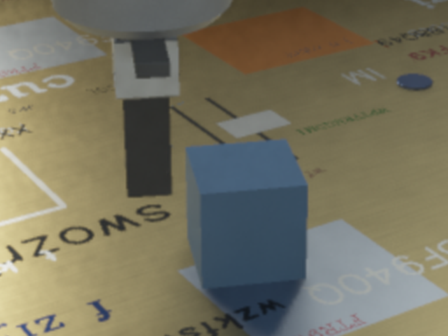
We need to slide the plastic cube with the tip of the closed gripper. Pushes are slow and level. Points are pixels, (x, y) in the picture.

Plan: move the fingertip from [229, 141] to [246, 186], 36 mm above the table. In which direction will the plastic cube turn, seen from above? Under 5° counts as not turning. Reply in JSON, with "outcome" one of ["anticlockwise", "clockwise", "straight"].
{"outcome": "straight"}
